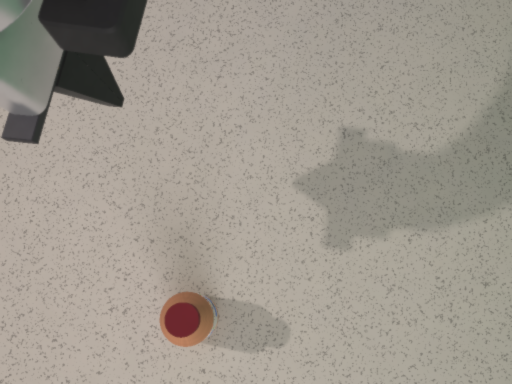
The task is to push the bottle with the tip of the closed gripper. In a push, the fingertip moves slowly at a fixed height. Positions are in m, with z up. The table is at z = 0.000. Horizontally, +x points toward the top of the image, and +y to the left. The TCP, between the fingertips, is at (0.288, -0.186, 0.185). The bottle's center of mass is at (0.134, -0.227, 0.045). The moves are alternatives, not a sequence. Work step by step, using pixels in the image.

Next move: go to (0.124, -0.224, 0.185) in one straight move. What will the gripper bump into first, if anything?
Path of the gripper's tip: (117, 103) to (159, 339)
Height above the table: 0.185 m to 0.185 m
Nothing is in the way.
Answer: Nothing

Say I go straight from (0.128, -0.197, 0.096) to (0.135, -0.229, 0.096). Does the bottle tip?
Center of mass: (190, 318)
Path: (146, 326) to (185, 318)
The push is 0.096 m up, and the edge of the base is 0.023 m past the center of mass.
Tipping takes table friction over about 0.2, and most tables have more.
Answer: Yes.

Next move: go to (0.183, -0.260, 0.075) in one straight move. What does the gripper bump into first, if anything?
Path of the gripper's tip: (117, 103) to (225, 262)
Height above the table: 0.185 m to 0.075 m
Nothing is in the way.
Answer: Nothing

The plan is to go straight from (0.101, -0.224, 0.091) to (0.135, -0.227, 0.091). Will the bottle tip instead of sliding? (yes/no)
Center of mass: (190, 318)
Path: (178, 361) to (183, 318)
The push is 0.091 m up, and the edge of the base is 0.023 m past the center of mass.
Tipping takes table friction over about 0.3, and most tables have more.
Answer: yes
